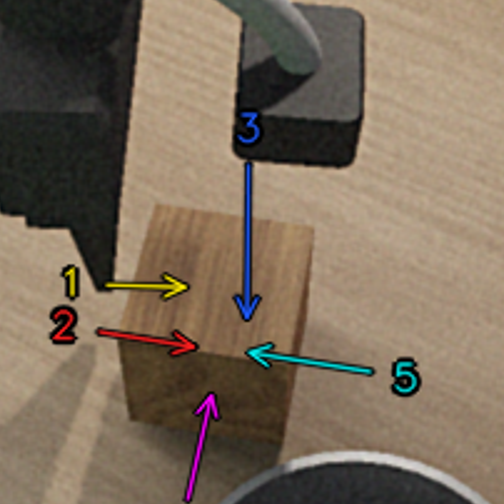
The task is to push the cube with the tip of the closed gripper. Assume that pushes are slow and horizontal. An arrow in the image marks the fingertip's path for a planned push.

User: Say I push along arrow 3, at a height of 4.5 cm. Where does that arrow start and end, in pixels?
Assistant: From (248, 164) to (247, 317)

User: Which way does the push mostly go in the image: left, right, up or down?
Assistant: down

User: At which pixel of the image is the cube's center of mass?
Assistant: (219, 325)

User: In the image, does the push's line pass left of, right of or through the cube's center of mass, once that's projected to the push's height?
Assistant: Right of it

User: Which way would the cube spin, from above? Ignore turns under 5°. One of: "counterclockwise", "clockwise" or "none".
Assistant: clockwise
